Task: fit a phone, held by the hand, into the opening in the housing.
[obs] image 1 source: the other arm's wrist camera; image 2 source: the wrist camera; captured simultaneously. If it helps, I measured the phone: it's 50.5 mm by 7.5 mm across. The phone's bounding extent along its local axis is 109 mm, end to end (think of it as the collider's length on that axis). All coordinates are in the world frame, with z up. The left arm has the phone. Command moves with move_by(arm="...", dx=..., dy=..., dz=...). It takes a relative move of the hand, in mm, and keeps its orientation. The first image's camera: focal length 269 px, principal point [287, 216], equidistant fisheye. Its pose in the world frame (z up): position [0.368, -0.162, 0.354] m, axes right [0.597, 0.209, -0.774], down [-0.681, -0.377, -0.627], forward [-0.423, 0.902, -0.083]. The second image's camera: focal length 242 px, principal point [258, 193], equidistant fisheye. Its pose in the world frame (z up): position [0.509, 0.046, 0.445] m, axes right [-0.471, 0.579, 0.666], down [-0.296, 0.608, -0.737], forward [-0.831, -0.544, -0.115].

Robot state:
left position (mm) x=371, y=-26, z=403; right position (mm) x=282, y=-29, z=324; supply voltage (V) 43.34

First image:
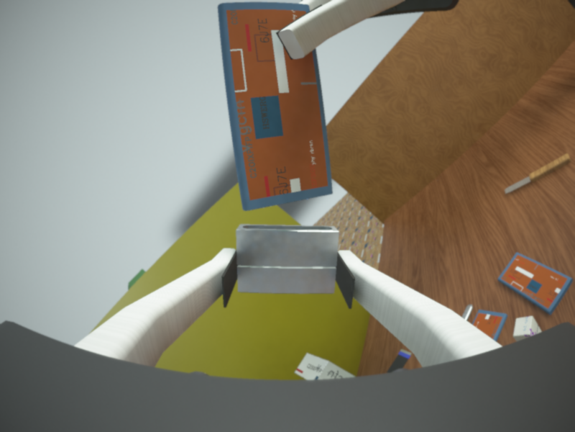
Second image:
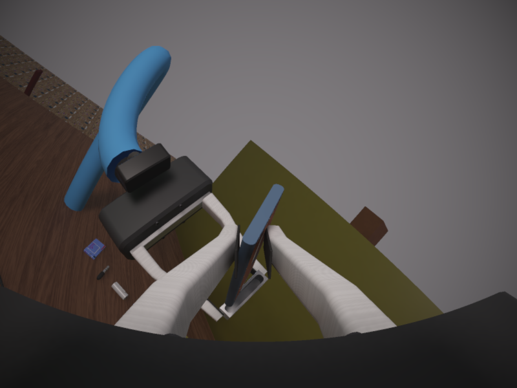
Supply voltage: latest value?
43.34 V
